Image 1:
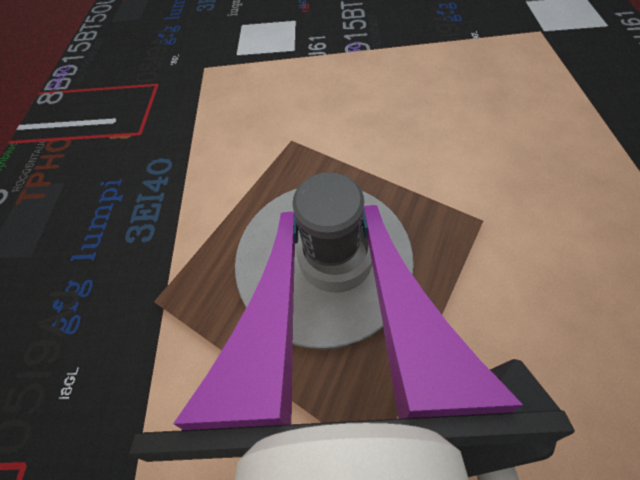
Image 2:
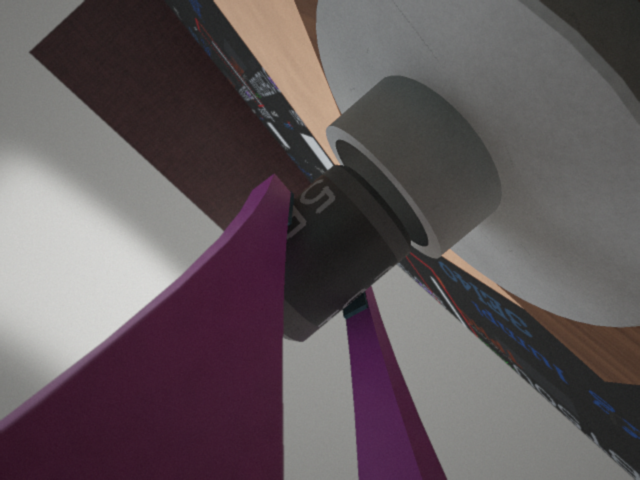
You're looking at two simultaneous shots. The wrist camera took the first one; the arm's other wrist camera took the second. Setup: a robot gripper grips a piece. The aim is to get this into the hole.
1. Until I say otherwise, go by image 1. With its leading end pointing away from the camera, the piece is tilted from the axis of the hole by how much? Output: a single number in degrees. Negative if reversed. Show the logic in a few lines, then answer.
If it were straight, the piece would be seen about 27° from end-on
It's seen about 27° from end-on
Its tail end leans 27 - 27 = 0°
So: 0
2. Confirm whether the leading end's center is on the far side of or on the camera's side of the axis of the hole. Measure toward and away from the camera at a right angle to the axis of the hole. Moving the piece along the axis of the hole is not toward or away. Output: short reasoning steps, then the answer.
Image 1: leading end at (331, 240), hole at (335, 243)
Image 2: leading end at (375, 205), hole at (379, 195)
Let g be the gap along the axis, d the offset away from image 1's camera, and s the offset to the right in image 1
s ≈ -2.3 mm
In image 1 it looks 1.9 mm out along the axis: 0.45 g + 0.89 d + 0.01 s = 1.9
In image 2 it looks 2.8 mm out along the axis: 0.98 g + 0.17 d - 0.09 s = 2.8
Solving: g = 2.5 mm, d = 0.9 mm
So: far side
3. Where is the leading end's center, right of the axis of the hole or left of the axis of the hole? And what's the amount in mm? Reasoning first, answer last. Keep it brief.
Leading end at (331, 240), hole at (335, 243)
Gap along the axis ≈ 2.5 mm
Pushed straight in, it lands at (331, 242)
Its miss has a component of 3.8 px left
Scale that way ≈ 1.69 px/mm
Offset = 3.8 / 1.69 = 2.2 mm
So: left, 2.2 mm
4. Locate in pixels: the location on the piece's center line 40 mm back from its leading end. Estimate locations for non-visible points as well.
(328, 202)
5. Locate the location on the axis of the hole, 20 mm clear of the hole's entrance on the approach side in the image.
(334, 227)
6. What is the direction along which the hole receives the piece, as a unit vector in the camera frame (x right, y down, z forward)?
[0.07, 0.46, 0.88]
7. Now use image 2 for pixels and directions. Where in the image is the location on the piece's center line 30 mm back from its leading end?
(298, 270)
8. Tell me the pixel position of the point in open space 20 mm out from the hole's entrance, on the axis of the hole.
(326, 239)
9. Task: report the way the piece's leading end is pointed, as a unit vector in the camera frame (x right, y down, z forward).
[0.76, -0.65, -0.04]
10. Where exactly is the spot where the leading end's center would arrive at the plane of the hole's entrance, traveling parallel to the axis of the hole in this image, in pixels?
(381, 199)
